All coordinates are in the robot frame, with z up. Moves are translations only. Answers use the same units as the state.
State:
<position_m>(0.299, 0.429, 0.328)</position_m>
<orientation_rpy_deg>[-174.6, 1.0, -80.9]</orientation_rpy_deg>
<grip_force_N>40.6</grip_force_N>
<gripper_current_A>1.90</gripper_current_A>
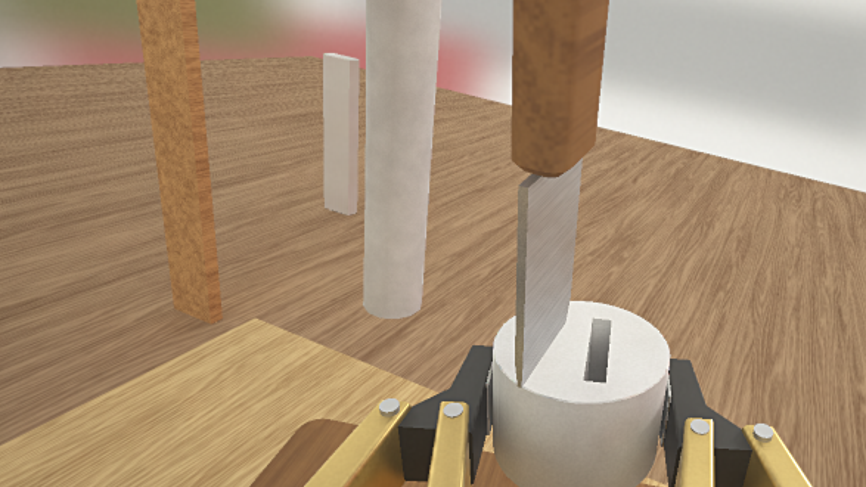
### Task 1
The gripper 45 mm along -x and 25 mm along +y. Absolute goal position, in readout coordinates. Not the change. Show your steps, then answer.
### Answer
Now at (0.299, 0.429, 0.328)
Move by (-0.045, 0.025, 0.000)
x: 0.299 - 0.045 = 0.254
y: 0.429 + 0.025 = 0.454
z: 0.328 + 0.000 = 0.328
Final answer: (0.254, 0.454, 0.328)
